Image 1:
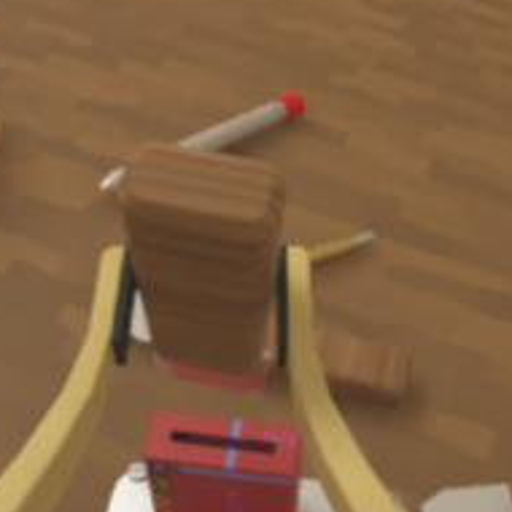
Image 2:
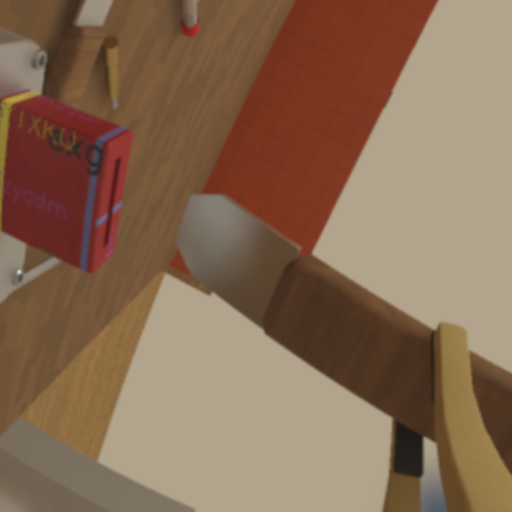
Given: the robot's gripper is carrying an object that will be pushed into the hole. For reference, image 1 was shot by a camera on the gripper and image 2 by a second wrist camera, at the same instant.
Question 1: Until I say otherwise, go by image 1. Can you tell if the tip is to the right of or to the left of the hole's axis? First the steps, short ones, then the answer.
Tip at [210, 383], hole at [222, 442]
Gap along the axis ≈ 18.3 mm
Pushed straight in, it lands at [214, 431]
Its miss has a component of 6.5 px left
Scale that way ≈ 4.39 px/mm
Offset = 6.5 / 4.39 = 1.5 mm
Answer: left

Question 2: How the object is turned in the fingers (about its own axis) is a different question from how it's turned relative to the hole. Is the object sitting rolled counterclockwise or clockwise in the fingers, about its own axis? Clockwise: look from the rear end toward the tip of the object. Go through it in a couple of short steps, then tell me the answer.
Across its tip, its midline runs from [180, 377] to [241, 390]
Square in the fingers, that would run from [179, 383] to [242, 384]
So it's rolled about 11° clockwise
Answer: clockwise

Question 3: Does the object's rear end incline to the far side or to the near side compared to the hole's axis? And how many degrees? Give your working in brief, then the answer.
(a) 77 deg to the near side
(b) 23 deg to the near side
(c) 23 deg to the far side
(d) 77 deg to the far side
If it were straight, the object would be seen about 38° from end-on
It's seen about 15° from end-on
Its rear end leans 38 - 15 = 23° to the near side, so its tip points to the far side
Answer: b

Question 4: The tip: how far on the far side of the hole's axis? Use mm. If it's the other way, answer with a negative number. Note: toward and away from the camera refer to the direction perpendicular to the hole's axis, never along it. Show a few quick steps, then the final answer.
Image 1: tip at [210, 383], hole at [222, 442]
Image 2: tip at [183, 218], hole at [111, 203]
Let g be the gap along the axis, d the offset away from image 1's camera, and s the offset to the right in image 1
s ≈ -1.5 mm
In image 1 it looks 12.8 mm out along the axis: 0.56 g + 0.83 d = 12.8
In image 2 it looks 17.6 mm out along the axis: 0.94 g + 0.26 d + 0.24 s = 17.6
Solving: g = 18.2 mm, d = 3.1 mm
Answer: 3.1
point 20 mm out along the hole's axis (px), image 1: [218, 389]
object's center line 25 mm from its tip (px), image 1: [209, 351]
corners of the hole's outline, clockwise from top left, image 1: [171, 429], [276, 442], [274, 454], [168, 441]
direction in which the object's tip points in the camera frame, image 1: [-0.05, 0.44, 0.90]
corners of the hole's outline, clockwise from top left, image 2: [115, 159], [121, 155], [108, 243], [102, 249]
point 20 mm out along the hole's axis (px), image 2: [185, 232]
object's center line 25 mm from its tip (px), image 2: [263, 277]
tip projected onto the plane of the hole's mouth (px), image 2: [117, 192]
